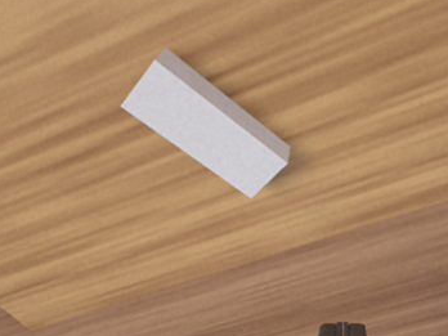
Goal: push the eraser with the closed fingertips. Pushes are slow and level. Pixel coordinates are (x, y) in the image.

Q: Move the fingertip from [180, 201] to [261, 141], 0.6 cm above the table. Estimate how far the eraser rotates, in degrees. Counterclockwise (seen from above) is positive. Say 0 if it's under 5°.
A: 43
